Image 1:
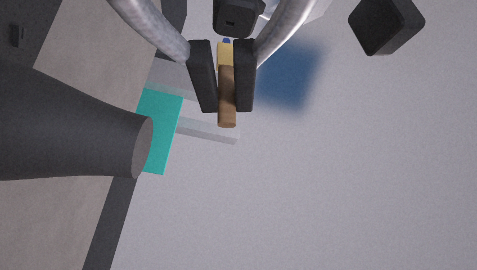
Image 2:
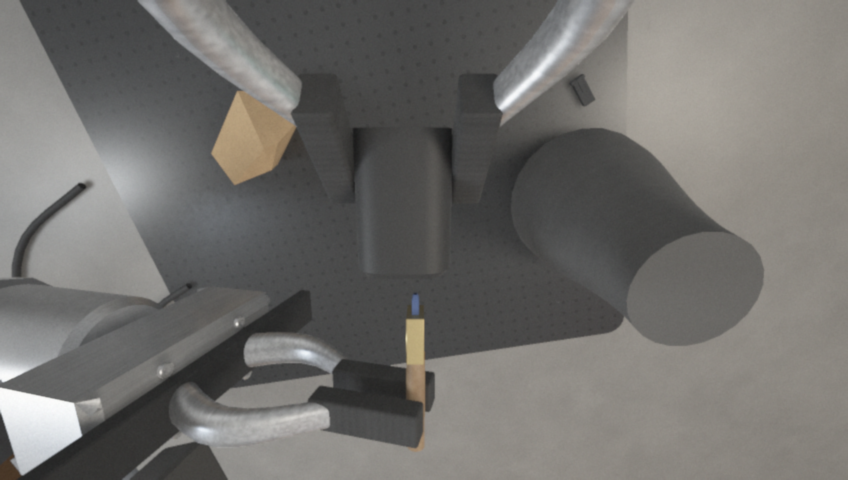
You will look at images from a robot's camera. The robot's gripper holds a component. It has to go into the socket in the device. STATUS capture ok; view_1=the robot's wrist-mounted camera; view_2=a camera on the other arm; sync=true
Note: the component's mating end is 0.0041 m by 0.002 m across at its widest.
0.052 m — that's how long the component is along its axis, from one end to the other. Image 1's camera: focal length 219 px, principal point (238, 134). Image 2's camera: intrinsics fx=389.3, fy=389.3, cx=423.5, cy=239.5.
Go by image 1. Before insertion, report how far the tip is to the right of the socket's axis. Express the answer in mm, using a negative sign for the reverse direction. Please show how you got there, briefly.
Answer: Tip at (226, 38), socket at (229, 23)
Gap along the axis ≈ 9.8 mm
Pushed straight in, it lands at (226, 25)
Its miss has a component of 3.3 px to the left
Scale that way ≈ 1.81 px/mm
Offset = 3.3 / 1.81 = 1.8 mm
Answer: -1.8

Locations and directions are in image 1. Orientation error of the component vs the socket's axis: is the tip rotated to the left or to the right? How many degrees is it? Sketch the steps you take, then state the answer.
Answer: Tip at (226, 38)
50 mm back along its center line: (226, 121)
If it were straight, that would be at (226, 122)
The difference has a component of 0.2 px to the right
At about 2.22 px/mm, that's 0.2 / 2.22 = 0.1 mm
Its tail end leans asin(0.1 / 50) = 0° that way
Answer: 0°

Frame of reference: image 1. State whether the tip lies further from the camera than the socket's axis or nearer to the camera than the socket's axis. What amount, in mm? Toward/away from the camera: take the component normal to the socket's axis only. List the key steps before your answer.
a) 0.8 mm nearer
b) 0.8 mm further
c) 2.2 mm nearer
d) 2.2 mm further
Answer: Image 1: tip at (226, 38), socket at (229, 23)
Image 2: tip at (415, 293), socket at (410, 263)
Let g be the gap along the axis, d the offset away from image 1's camera, and s the offset to the right in image 1
s ≈ -1.8 mm
In image 1 it looks 7.0 mm out along the axis: 0.65 g + 0.76 d + 0.01 s = 7.0
In image 2 it looks 8.9 mm out along the axis: 0.95 g + 0.07 d + 0.3 s = 8.9
Solving: g = 9.9 mm, d = 0.8 mm
Answer: b
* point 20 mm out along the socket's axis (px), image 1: (229, 52)
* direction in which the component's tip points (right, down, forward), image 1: [-0.03, -0.92, 0.39]
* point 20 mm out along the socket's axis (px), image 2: (411, 327)
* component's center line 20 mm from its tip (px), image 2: (415, 354)
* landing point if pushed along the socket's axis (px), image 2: (415, 261)
